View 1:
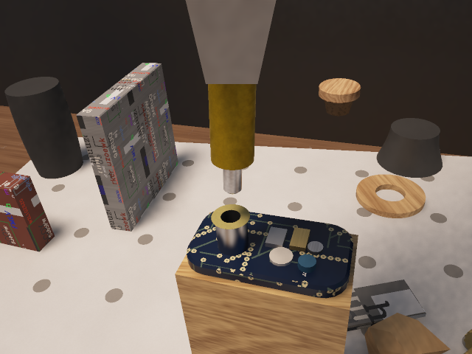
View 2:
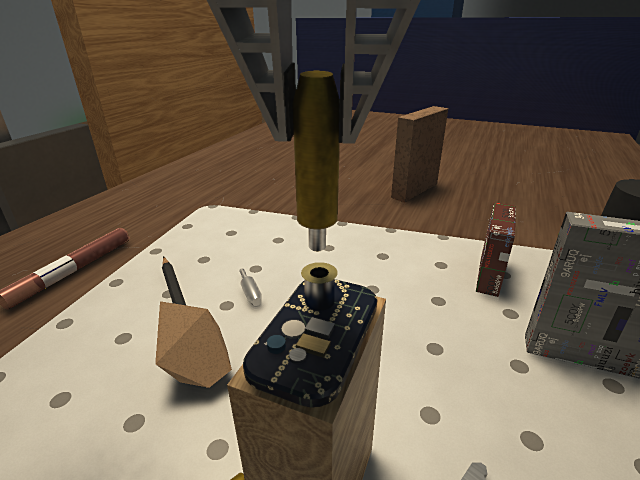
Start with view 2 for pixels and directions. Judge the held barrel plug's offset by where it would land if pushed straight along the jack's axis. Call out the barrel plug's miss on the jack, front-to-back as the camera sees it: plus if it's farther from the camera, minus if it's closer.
-1 mm

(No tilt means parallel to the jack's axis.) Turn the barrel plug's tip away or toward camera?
toward

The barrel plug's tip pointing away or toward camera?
away
